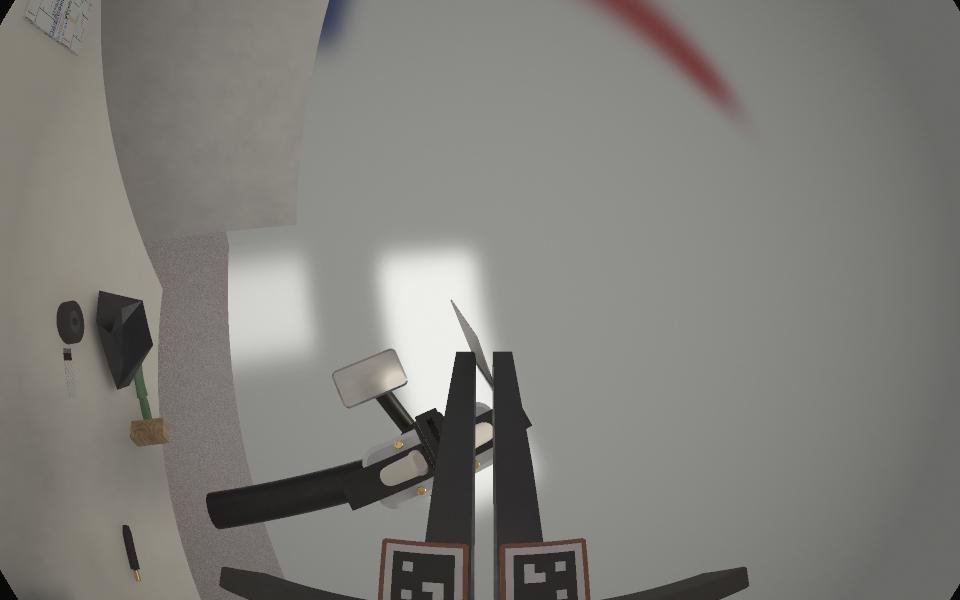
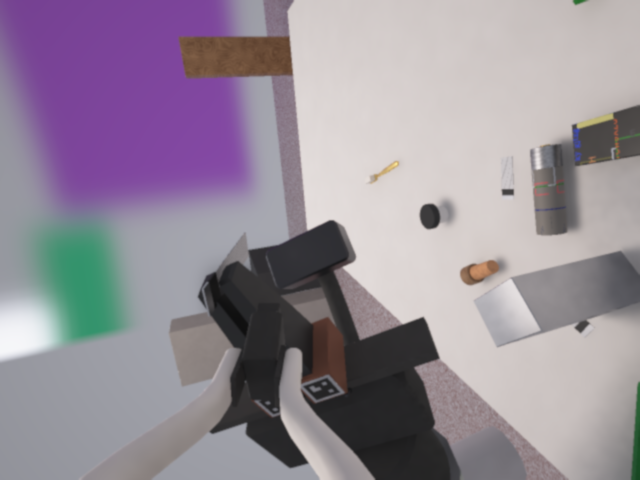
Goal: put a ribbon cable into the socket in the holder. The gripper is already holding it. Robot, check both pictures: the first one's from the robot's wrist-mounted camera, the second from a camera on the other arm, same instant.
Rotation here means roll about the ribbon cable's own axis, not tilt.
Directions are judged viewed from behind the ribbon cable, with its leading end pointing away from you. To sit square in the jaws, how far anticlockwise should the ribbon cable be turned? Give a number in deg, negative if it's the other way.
-30

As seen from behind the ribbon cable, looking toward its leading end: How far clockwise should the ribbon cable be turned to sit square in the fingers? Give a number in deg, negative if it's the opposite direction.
30

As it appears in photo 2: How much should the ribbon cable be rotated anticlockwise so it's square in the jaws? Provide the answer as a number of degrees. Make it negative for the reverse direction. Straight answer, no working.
30
